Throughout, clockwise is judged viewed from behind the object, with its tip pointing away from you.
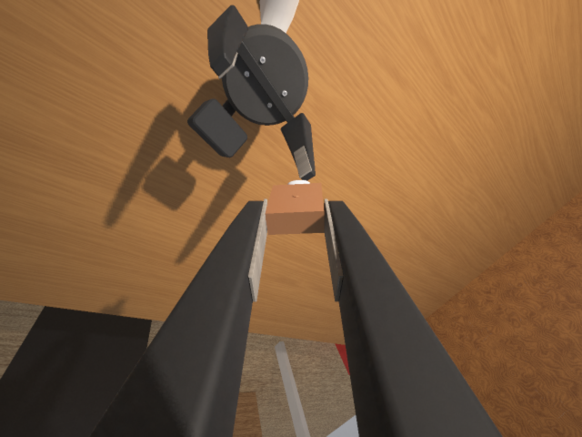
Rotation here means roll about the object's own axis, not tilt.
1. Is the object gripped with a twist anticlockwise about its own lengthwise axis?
Yes
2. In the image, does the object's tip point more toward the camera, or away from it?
Away
